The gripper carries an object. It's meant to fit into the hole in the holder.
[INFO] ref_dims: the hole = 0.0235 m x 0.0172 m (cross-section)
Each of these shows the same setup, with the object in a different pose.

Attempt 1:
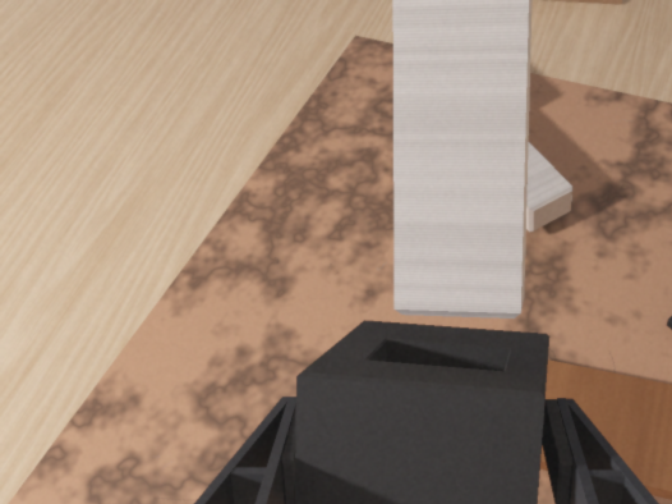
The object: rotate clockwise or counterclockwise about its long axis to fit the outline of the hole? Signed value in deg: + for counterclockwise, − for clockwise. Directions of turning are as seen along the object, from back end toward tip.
0

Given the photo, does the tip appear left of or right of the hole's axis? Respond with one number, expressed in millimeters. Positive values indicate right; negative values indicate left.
+3.2

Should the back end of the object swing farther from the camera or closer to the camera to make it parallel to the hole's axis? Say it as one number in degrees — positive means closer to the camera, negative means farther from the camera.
-1
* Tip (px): (461, 309)
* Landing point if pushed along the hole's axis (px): (459, 359)
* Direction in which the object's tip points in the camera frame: [0.00, 0.98, 0.20]
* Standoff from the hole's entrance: 8.9 mm

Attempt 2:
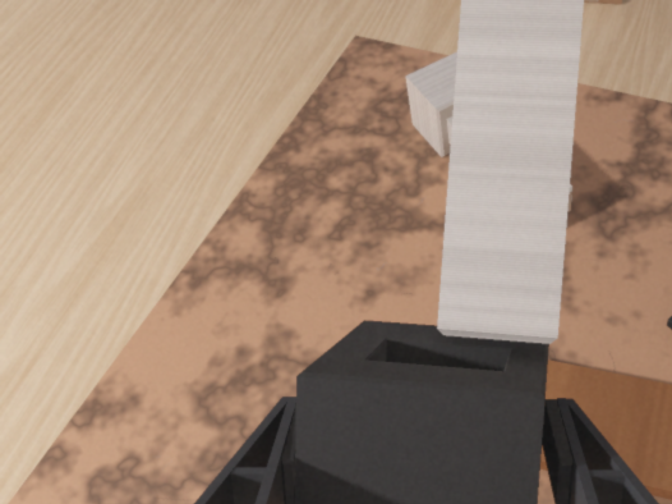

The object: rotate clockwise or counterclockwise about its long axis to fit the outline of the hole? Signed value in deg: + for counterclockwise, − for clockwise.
-1

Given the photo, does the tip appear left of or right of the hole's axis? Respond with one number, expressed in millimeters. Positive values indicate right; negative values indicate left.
+10.1

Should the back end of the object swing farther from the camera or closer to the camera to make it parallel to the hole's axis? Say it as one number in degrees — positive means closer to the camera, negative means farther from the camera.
+9
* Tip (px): (498, 337)
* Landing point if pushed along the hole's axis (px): (497, 352)
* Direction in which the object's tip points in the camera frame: [-0.07, 1.00, 0.03]
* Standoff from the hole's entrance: 2.7 mm

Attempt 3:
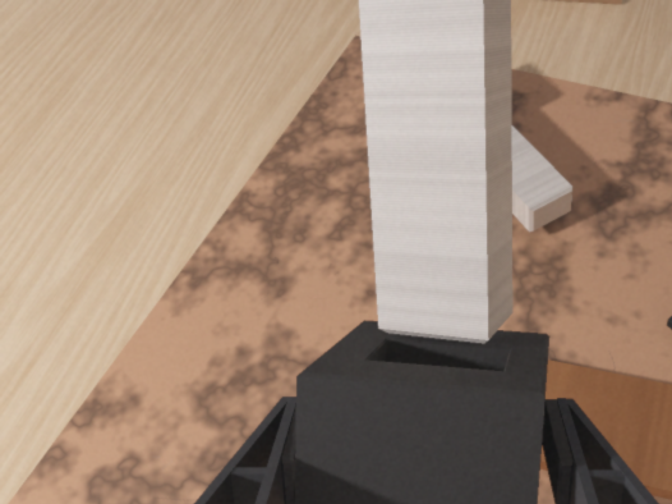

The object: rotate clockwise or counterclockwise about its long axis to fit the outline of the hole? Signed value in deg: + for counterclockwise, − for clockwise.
+13

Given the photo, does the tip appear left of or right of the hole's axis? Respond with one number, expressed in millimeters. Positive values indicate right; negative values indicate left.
+0.8

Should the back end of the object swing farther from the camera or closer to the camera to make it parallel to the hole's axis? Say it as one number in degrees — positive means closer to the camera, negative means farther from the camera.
-8
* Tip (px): (446, 326)
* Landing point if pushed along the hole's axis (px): (445, 347)
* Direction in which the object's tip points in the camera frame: [0.04, 0.94, 0.33]
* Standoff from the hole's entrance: 4.0 mm

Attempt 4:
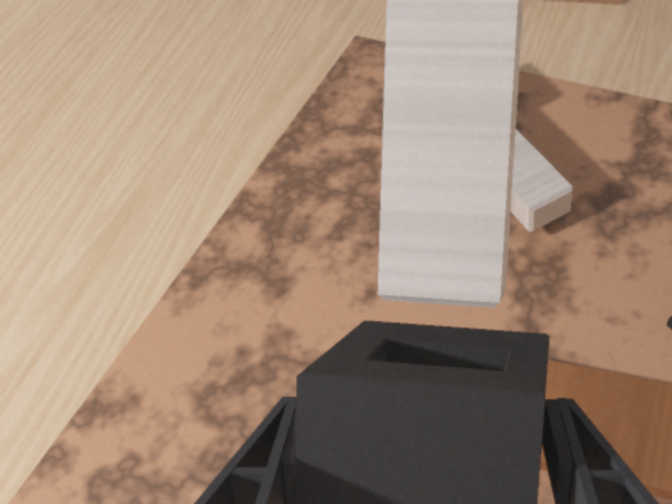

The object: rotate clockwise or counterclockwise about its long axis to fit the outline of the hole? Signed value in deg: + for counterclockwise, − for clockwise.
0

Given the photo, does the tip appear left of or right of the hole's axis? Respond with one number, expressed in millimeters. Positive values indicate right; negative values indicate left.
0.0

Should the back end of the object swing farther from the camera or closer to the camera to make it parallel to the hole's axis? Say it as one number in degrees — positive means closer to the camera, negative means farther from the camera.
0
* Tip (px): (443, 298)
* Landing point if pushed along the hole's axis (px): (441, 353)
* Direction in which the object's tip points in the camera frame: [-0.04, 0.98, 0.19]
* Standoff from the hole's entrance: 10.1 mm

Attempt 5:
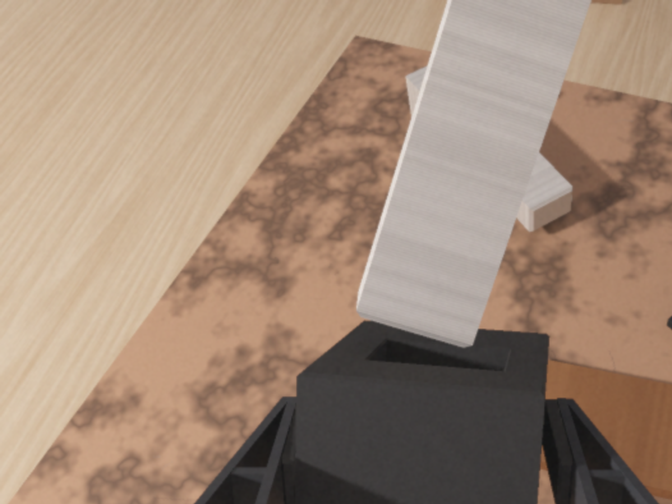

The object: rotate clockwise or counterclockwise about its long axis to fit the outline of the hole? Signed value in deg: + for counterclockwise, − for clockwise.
-13

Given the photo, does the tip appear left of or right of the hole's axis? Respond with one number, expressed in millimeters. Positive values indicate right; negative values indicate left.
-5.6

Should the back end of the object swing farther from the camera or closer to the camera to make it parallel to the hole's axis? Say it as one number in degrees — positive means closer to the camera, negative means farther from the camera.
-2
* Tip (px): (411, 323)
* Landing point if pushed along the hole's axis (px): (410, 350)
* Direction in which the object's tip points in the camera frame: [-0.30, 0.93, 0.23]
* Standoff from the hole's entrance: 5.1 mm

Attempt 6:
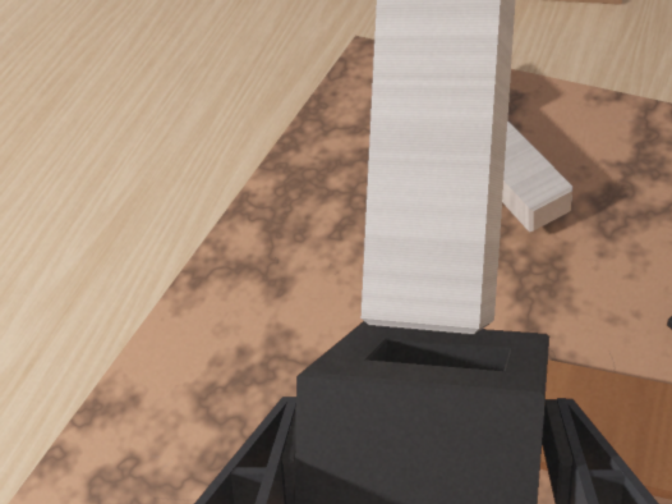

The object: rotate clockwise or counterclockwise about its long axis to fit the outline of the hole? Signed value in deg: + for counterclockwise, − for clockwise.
+6

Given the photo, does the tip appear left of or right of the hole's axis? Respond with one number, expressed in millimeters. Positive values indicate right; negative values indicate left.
-2.4

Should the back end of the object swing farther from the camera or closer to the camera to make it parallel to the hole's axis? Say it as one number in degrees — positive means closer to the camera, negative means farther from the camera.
+5
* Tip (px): (429, 325)
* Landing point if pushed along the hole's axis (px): (428, 352)
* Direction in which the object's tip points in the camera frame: [-0.06, 0.99, 0.10]
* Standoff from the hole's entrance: 5.0 mm

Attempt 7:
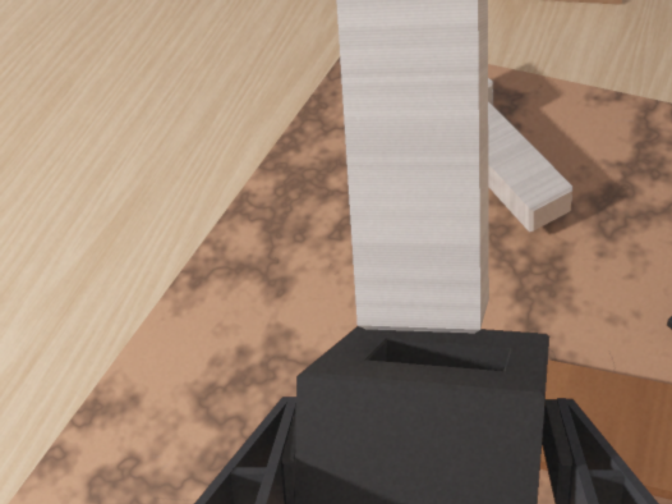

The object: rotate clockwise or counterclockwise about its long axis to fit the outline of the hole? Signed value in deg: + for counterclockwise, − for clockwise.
0

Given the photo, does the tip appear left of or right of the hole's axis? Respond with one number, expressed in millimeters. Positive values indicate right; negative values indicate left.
-3.1

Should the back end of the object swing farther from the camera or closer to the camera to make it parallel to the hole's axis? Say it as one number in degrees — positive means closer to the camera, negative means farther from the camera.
-10
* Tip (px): (425, 317)
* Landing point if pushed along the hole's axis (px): (423, 356)
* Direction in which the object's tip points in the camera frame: [0.04, 0.93, 0.35]
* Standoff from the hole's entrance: 6.9 mm
